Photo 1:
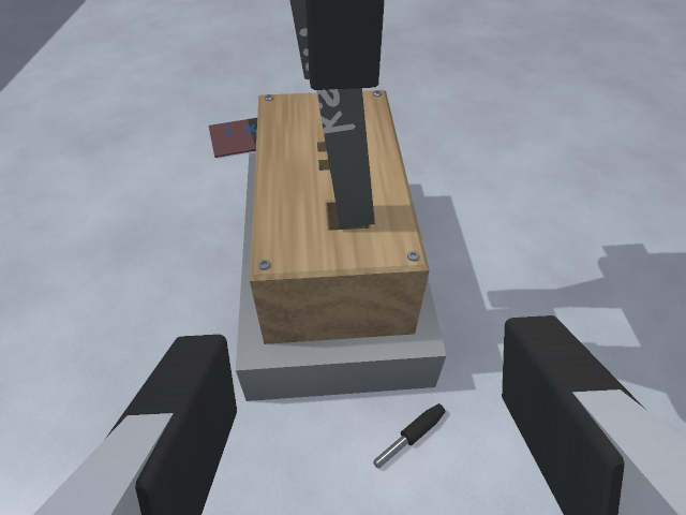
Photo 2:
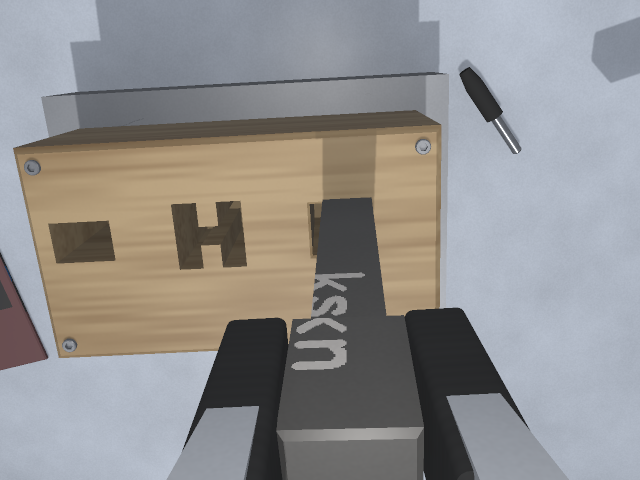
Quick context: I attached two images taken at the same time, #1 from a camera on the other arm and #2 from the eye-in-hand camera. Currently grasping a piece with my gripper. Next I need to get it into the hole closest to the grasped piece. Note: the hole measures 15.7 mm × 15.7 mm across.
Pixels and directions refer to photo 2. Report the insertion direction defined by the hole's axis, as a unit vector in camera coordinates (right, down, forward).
[0.00, -0.30, 0.95]

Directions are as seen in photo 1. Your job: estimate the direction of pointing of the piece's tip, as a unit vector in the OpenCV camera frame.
[0.11, 0.66, 0.75]

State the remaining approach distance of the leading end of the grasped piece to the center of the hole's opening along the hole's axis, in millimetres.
2 mm

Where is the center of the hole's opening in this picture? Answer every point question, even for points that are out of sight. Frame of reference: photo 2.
[338, 229]

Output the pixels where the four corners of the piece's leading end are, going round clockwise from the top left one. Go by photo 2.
[322, 199], [371, 197], [372, 241], [325, 243]

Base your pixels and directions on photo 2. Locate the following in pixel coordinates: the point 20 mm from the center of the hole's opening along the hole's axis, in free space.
[340, 251]

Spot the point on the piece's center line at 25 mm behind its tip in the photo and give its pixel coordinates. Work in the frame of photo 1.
[349, 164]

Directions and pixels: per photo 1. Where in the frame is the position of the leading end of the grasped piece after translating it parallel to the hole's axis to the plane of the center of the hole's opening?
[355, 218]

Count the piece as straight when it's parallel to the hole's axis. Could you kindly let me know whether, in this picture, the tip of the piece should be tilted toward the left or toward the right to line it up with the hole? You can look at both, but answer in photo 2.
The tip should be tilted toward the left.

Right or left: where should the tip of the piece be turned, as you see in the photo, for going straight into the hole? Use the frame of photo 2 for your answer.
left

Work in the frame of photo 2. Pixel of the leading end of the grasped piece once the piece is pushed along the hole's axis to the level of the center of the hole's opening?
[347, 218]

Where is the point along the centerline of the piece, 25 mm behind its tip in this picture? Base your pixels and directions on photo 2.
[348, 260]

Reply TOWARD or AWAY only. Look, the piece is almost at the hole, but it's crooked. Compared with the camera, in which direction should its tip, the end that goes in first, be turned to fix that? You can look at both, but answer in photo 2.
AWAY

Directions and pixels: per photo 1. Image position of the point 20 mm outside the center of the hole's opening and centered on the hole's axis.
[348, 176]

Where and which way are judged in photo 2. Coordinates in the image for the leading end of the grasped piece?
[348, 221]

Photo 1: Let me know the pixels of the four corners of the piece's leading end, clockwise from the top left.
[337, 205], [370, 200], [374, 224], [340, 229]

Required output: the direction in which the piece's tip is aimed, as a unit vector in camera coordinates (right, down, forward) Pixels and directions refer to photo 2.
[0.04, -0.41, 0.91]

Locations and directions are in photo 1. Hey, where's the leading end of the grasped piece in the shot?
[355, 214]

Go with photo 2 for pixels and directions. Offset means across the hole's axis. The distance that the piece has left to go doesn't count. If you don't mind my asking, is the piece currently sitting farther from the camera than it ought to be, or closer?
closer

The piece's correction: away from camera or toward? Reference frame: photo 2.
Away from the camera.

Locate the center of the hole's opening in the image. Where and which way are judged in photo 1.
[347, 213]
